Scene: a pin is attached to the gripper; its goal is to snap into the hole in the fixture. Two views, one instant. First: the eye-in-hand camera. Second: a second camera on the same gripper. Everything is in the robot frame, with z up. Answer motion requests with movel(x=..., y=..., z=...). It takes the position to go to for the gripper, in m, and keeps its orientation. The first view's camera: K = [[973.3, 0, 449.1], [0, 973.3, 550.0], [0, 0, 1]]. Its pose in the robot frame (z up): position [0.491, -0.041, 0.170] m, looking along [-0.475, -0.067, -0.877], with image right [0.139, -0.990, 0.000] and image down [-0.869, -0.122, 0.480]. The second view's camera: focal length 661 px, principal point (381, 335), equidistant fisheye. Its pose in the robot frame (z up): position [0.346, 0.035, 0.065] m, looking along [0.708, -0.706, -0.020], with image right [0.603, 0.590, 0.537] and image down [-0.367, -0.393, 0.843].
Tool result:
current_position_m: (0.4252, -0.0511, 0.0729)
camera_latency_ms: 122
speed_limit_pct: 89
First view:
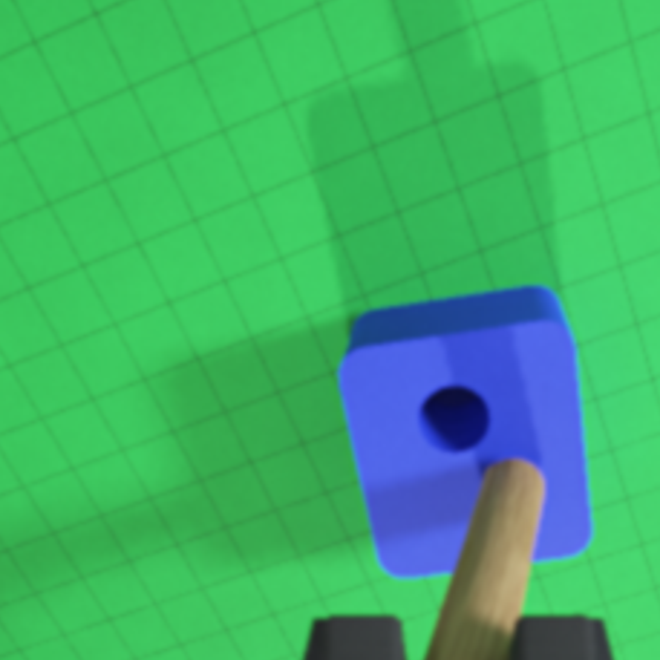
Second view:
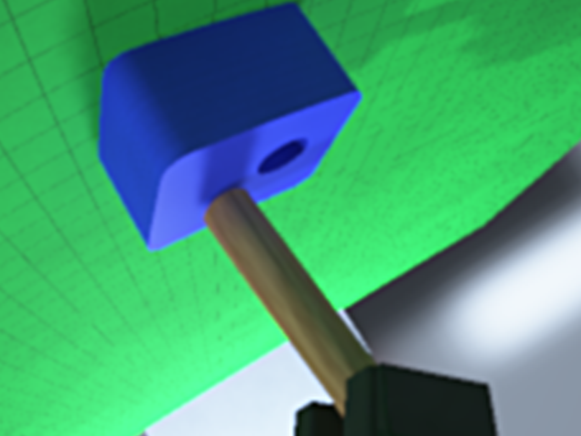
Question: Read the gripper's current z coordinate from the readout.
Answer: 0.0729

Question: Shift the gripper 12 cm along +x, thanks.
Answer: movel(x=0.5452, y=-0.0511, z=0.0729)

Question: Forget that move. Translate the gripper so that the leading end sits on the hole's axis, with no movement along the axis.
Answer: movel(x=0.4347, y=-0.0400, z=0.0729)
